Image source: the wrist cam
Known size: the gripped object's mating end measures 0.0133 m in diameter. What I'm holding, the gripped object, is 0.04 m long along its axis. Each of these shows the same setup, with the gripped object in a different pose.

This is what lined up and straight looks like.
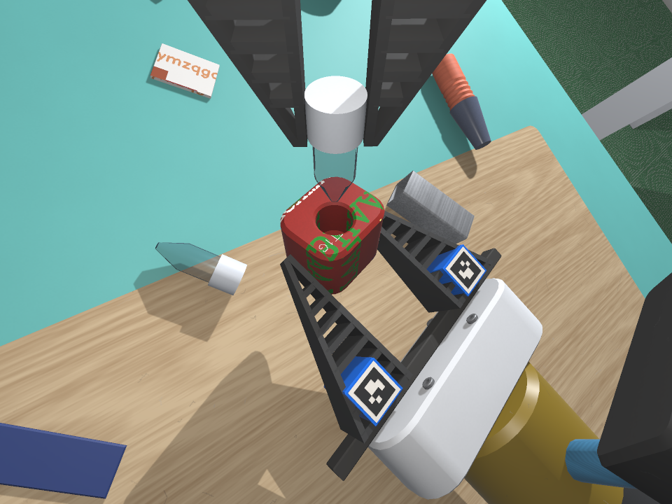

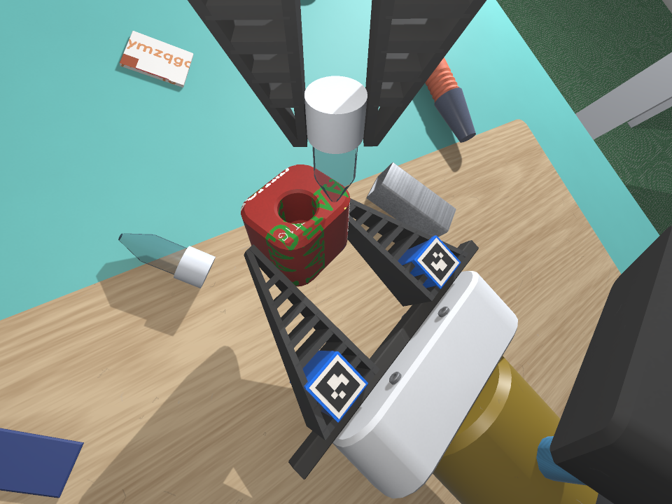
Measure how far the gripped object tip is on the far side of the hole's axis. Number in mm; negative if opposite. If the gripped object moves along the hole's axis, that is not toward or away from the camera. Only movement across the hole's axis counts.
-1.2
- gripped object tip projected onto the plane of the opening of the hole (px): (334, 206)
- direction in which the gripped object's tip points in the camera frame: [0.00, 0.54, 0.84]

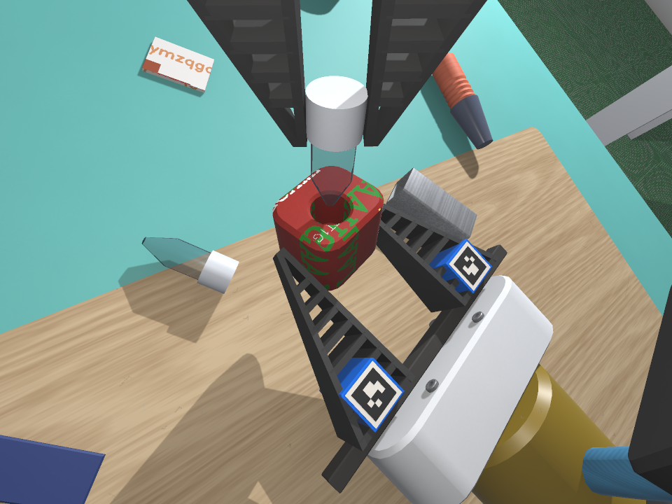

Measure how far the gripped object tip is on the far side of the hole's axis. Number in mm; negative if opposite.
-0.1
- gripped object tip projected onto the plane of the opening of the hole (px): (330, 207)
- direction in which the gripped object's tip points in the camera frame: [-0.04, 0.61, 0.79]

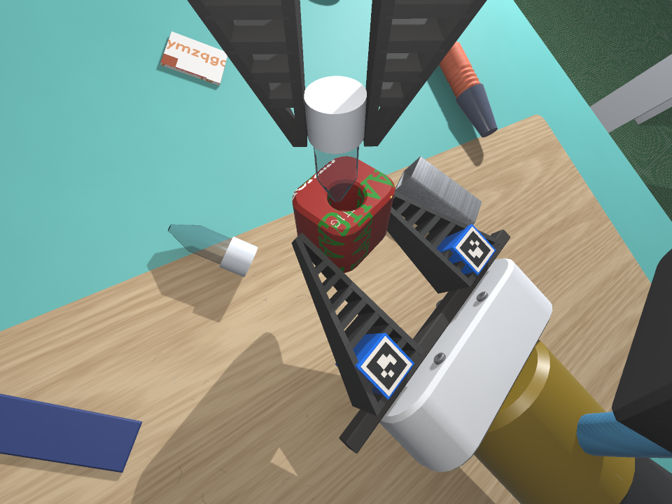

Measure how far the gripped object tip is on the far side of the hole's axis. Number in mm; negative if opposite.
-8.3
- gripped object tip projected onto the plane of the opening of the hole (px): (337, 212)
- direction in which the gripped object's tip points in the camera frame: [0.03, 0.55, 0.84]

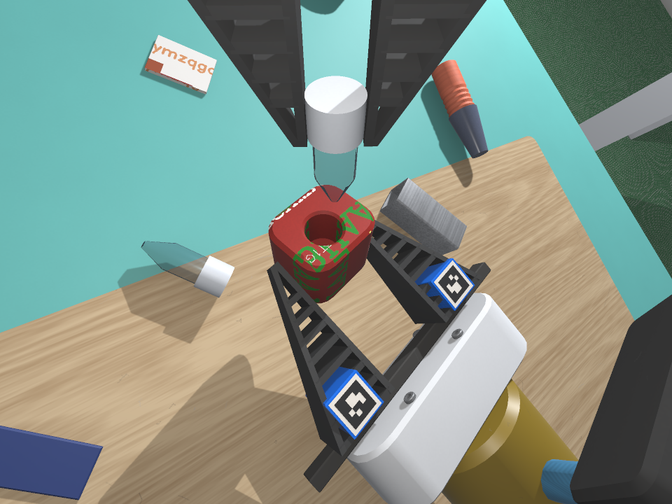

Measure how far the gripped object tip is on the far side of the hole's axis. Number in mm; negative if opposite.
4.5
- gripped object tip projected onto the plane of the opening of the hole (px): (333, 218)
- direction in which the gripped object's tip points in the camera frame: [0.00, 0.55, 0.84]
